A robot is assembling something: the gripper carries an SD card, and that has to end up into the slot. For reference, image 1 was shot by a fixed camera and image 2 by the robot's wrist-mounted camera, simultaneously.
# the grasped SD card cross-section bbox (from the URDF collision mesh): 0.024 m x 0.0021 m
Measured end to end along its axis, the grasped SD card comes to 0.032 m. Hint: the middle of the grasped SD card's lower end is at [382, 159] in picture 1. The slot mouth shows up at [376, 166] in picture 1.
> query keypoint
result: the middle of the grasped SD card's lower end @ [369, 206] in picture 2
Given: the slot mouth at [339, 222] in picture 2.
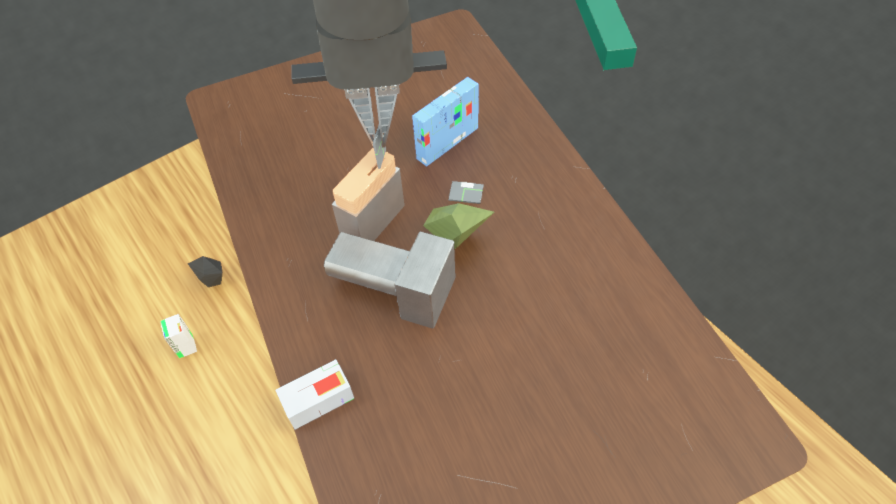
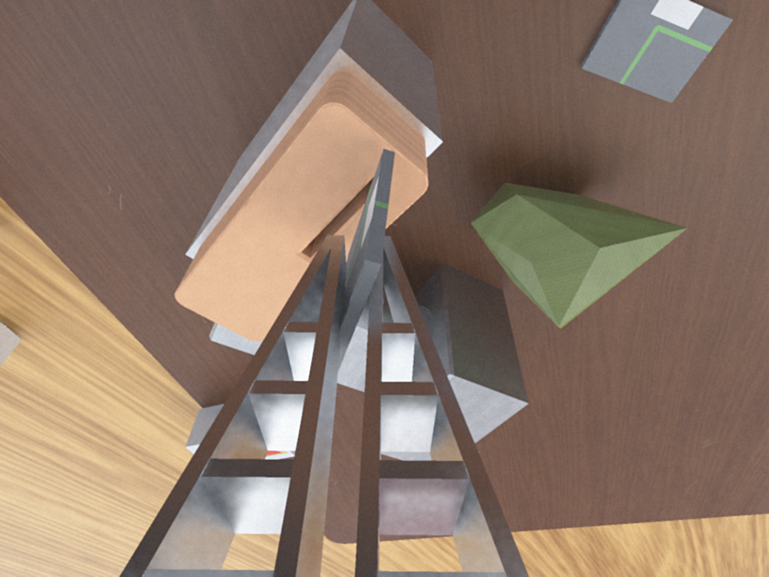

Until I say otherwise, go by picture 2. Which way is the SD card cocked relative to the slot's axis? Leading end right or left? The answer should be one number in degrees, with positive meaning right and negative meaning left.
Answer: 2.3
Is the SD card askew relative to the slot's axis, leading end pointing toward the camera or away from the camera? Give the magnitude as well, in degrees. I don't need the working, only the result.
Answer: 1.3° away
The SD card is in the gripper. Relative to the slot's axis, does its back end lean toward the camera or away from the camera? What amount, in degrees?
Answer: 1.3° toward
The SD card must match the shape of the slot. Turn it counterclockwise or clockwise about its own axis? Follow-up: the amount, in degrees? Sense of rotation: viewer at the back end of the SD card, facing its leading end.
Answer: 23.6° clockwise
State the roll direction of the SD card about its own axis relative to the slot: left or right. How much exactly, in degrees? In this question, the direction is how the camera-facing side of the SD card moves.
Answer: 23.6° left
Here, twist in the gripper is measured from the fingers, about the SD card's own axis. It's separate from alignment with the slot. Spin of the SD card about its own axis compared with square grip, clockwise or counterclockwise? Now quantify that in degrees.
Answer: 17.3° clockwise
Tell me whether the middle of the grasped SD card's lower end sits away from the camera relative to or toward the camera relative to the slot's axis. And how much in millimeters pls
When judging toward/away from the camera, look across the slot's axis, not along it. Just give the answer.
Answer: 6.2 mm toward
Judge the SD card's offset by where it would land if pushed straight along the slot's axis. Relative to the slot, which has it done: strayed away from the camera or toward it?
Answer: toward
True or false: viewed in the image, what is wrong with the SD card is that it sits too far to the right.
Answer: True
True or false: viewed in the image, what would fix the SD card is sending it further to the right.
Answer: False
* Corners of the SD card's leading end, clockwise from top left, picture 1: [384, 149], [386, 150], [380, 169], [378, 169]
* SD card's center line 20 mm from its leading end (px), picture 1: [378, 143]
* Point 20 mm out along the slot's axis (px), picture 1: [373, 150]
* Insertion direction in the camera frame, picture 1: [0.03, 0.58, 0.82]
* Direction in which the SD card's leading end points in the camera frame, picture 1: [0.07, 0.59, 0.80]
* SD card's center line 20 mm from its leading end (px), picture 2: [357, 272]
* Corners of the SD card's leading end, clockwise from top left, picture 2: [383, 147], [395, 151], [358, 255], [348, 253]
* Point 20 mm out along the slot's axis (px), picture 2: [327, 289]
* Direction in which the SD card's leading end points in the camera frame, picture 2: [0.07, -0.65, 0.75]
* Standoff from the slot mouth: 2.2 mm
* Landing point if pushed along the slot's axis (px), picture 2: [370, 200]
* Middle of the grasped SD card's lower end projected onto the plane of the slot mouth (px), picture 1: [382, 161]
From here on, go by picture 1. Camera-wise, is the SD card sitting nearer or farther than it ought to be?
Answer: farther
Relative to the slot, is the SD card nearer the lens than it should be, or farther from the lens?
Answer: Farther
